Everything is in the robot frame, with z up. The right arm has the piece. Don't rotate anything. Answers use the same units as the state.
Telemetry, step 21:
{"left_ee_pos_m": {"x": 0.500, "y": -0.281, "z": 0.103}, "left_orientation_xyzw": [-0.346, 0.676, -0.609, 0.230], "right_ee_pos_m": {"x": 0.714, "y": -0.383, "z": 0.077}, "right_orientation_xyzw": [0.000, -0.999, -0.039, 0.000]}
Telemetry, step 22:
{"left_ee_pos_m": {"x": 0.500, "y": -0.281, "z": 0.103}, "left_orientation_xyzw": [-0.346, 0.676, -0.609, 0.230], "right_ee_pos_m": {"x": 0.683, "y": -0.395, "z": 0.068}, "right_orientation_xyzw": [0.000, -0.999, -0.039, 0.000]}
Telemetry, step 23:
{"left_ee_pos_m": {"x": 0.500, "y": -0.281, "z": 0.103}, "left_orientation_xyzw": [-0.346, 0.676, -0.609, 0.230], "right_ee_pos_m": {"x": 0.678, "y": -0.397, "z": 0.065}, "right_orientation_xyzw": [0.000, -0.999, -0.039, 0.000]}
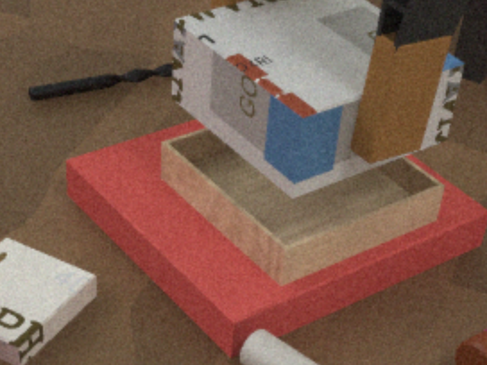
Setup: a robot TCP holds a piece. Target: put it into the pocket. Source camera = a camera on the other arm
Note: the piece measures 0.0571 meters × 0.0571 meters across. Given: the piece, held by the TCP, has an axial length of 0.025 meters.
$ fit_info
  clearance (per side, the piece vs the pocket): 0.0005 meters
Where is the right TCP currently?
{"x": 0.678, "y": -0.397, "z": 0.065}
